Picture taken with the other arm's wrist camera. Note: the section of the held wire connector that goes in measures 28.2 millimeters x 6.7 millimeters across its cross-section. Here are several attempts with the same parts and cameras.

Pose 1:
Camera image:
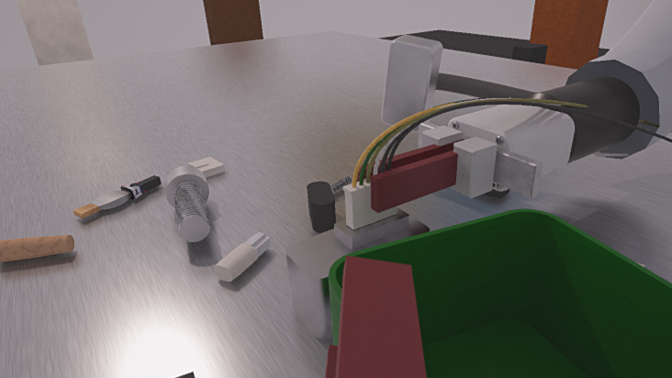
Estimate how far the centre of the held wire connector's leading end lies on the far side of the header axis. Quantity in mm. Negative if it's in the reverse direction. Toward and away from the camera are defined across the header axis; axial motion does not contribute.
0.0
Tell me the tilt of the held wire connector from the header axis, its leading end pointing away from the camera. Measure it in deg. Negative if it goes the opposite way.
0
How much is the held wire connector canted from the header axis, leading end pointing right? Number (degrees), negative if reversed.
0
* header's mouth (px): (372, 219)
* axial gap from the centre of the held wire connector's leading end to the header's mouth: 0.1 mm

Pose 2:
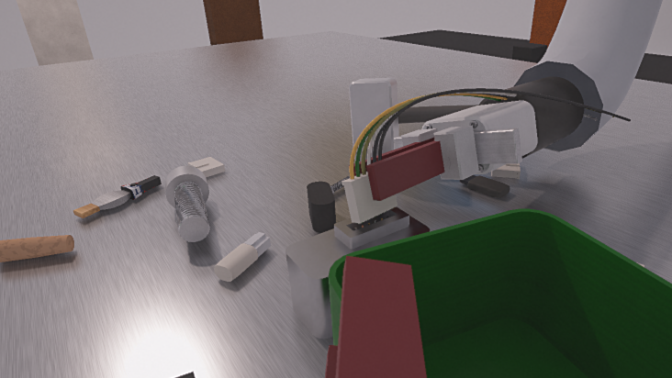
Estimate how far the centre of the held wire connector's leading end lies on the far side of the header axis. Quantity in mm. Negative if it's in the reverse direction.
+1.4
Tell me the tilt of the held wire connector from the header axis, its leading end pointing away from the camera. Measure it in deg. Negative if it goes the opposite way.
-13
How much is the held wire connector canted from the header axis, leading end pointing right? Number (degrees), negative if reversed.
+10
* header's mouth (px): (372, 219)
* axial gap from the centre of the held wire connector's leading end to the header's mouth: 2.5 mm

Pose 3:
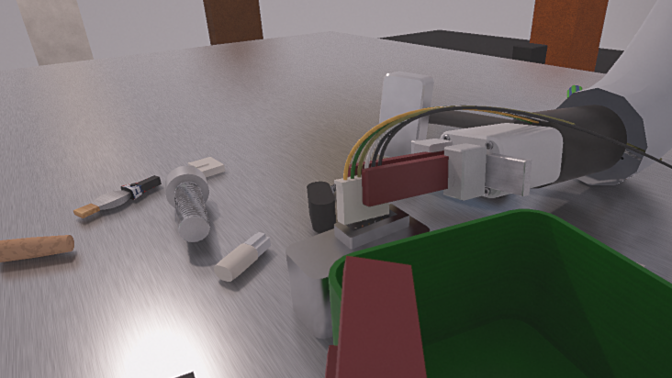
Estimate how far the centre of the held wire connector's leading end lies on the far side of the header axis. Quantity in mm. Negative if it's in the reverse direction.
-1.6
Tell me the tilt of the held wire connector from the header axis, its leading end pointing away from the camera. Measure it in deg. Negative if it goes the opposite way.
-11
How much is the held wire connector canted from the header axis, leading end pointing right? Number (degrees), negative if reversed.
0
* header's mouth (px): (372, 219)
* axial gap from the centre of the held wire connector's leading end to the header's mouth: 2.1 mm

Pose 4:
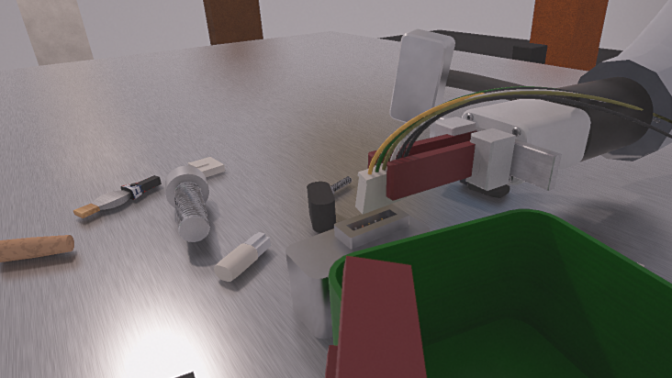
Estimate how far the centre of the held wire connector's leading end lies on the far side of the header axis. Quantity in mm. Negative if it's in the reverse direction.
+0.3
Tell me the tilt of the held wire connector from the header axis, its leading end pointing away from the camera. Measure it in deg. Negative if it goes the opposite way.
+12
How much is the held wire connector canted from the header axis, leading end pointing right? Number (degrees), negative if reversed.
-8
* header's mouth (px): (372, 219)
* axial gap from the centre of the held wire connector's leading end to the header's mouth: 9.9 mm

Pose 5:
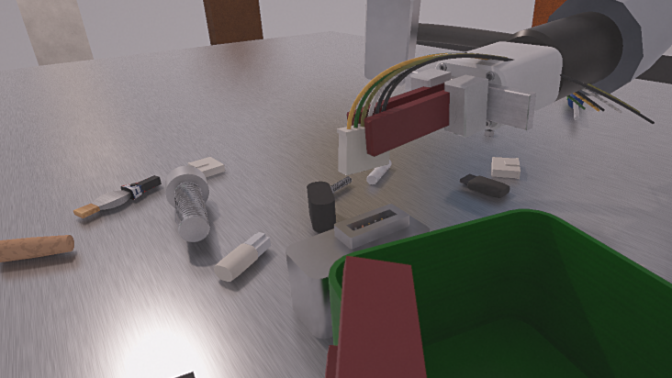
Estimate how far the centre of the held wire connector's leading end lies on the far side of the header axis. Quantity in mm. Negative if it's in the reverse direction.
+5.4
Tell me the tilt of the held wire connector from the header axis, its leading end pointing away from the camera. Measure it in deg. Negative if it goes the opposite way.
-3
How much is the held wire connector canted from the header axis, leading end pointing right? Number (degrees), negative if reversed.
-3
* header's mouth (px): (372, 219)
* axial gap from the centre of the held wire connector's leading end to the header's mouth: 27.7 mm

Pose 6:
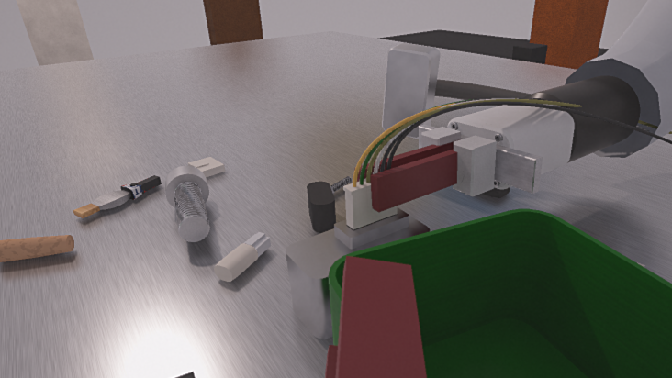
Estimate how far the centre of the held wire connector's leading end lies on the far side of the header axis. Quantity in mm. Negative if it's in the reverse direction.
+0.1
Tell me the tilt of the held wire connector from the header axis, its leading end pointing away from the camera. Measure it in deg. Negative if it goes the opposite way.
0
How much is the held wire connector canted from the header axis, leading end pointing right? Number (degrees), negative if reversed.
0
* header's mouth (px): (372, 219)
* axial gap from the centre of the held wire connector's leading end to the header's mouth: 0.2 mm

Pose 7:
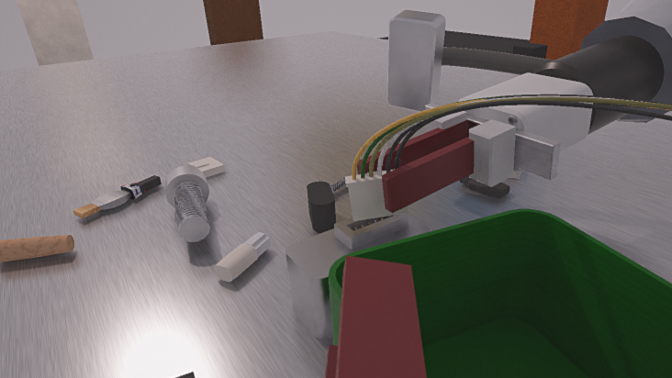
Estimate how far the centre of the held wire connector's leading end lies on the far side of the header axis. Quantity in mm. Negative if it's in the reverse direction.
-6.0
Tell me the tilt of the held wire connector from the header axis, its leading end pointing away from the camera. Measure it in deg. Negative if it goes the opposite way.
+4
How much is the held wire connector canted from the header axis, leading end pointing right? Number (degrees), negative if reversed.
+5
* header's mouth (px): (372, 219)
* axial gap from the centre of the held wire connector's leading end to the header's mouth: 6.8 mm

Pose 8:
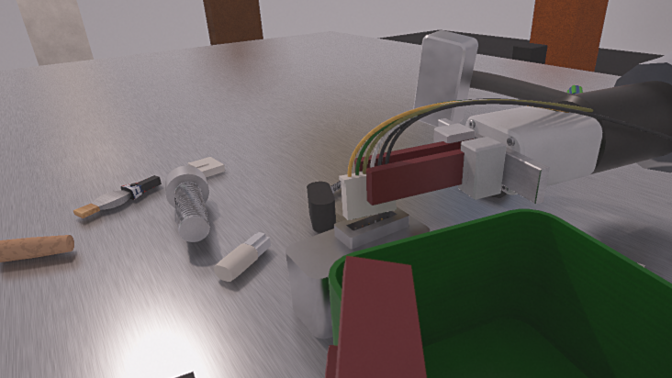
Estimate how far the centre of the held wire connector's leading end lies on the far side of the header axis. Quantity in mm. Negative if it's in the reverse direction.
+1.8
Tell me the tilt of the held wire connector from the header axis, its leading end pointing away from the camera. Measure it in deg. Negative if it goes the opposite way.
-6
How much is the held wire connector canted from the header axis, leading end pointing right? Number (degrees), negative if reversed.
+1
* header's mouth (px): (372, 219)
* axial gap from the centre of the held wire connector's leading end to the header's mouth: 3.1 mm
